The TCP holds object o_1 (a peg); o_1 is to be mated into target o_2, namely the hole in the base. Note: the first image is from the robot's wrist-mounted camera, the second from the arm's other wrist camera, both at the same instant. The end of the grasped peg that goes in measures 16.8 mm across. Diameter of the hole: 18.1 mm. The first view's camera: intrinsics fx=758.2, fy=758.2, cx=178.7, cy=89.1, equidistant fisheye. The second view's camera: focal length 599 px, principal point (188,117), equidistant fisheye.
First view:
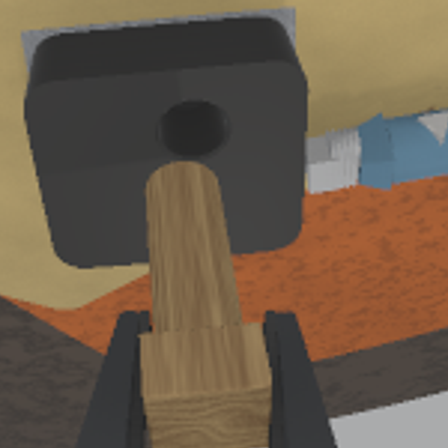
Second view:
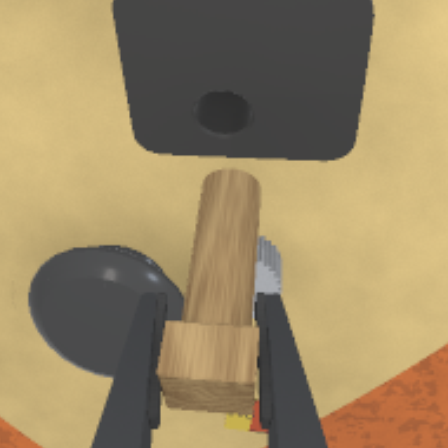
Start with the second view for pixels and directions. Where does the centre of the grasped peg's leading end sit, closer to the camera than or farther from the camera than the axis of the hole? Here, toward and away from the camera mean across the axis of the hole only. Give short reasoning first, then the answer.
The second view: leading end at (231,188), hole at (223,114)
The first view: leading end at (182,190), hole at (193,131)
Let g be the gap along the axis, d the offset away from the second view's camera, and s the offset to the right in the second view
s ≈ 5.1 mm
In the second view it looks 20.5 mm out along the axis: 0.66 g + 0.75 d - 0.02 s = 20.5
In the first view it looks 12.9 mm out along the axis: 0.58 g - 0.8 d - 0.14 s = 12.9
Solving: g = 27.7 mm, d = 3.1 mm
=> farther
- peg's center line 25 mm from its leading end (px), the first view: (191,268)
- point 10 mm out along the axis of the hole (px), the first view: (196,154)
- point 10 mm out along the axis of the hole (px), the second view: (220,136)
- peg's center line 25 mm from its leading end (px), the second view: (223,261)
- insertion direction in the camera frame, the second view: [0.13, -0.66, 0.74]
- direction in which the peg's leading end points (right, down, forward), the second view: [0.13, -0.66, 0.74]
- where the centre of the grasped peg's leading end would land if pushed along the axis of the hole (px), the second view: (238,123)
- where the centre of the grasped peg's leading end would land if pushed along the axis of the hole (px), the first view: (174,121)
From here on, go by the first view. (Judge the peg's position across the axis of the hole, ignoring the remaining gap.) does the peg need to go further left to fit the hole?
no
